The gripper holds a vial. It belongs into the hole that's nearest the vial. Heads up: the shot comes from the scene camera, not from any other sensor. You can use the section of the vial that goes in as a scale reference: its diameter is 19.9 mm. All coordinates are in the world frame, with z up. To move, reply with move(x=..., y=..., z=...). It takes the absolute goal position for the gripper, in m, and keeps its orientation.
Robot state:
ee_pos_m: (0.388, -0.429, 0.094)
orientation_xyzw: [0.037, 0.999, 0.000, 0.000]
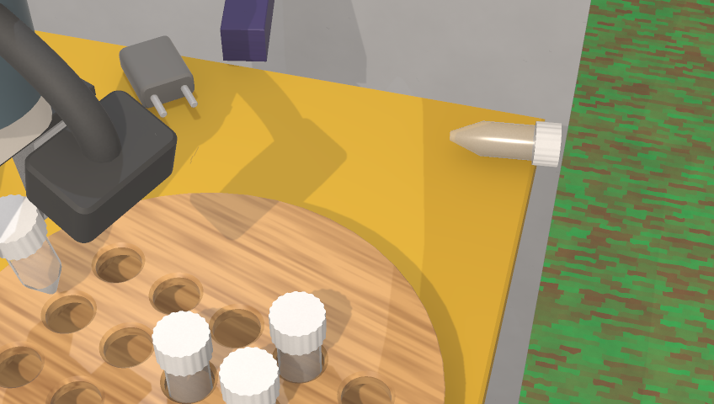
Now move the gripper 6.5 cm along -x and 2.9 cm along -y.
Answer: move(x=0.323, y=-0.458, z=0.094)
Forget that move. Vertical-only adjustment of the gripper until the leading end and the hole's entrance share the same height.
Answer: move(x=0.388, y=-0.429, z=0.083)
